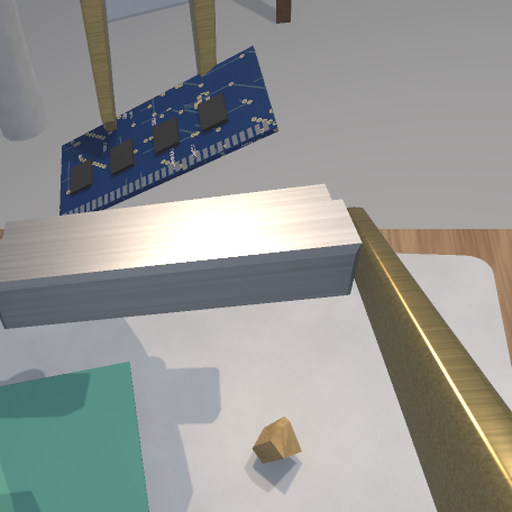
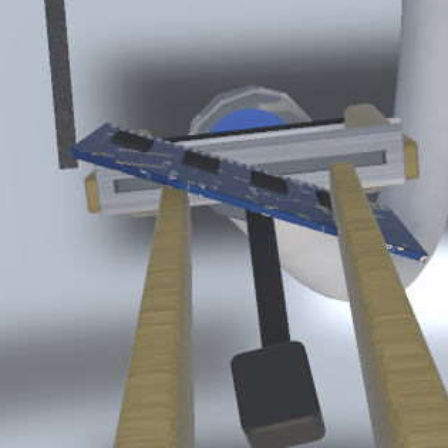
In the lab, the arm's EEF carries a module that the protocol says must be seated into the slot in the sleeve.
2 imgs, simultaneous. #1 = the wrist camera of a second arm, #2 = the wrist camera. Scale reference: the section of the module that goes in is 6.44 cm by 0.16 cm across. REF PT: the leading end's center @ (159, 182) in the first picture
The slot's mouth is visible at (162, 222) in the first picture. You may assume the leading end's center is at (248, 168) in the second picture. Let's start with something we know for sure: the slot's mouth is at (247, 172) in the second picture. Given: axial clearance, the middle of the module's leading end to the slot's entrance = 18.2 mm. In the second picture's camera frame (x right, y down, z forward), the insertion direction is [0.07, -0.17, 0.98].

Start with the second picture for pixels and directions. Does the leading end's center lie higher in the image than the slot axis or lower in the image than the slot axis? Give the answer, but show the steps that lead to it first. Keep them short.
Leading end at (248, 168), slot at (247, 172)
Gap along the axis ≈ 18.2 mm
Pushed straight in, it lands at (248, 165)
Its miss has a component of 6.8 px toward the top of the picture
Scale that way ≈ 4.16 px/mm
Offset = 6.8 / 4.16 = 1.6 mm
Answer: Higher
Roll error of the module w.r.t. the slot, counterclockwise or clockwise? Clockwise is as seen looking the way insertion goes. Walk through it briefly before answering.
Across its leading end, its midline runs from (110, 127) to (383, 209)
Matched to the slot, that would run from (108, 184) to (392, 153)
So it's rolled about 23° clockwise
Answer: Clockwise
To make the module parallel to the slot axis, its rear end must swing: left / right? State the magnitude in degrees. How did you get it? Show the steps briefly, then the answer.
Leading end at (248, 168)
30 mm back along its center line: (249, 199)
If it were straight, that would be at (247, 176)
The difference has a component of 2.6 px right
At about 5.62 px/mm, that's 2.6 / 5.62 = 0.5 mm
Its rear end leans asin(0.5 / 30) = 1° that way, so its leading end points left
Answer: 1 degree left
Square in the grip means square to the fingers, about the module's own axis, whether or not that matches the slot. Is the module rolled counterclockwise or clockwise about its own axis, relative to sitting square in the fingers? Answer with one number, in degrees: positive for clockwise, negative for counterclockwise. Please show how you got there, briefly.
Across its leading end, its midline runs from (110, 127) to (383, 209)
Square in the fingers, that would run from (108, 184) to (392, 153)
So it's rolled about 23° clockwise
Answer: 23
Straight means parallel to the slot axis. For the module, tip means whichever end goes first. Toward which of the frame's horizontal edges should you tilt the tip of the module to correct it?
Toward the bottom edge
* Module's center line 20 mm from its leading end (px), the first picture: (154, 133)
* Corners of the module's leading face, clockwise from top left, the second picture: (111, 123), (384, 206), (382, 212), (109, 131)
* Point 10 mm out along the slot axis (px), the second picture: (247, 174)
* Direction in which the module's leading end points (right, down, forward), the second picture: [0.06, -0.30, 0.95]
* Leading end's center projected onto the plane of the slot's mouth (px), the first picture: (164, 227)
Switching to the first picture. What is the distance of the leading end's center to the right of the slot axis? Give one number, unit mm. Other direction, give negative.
0.4
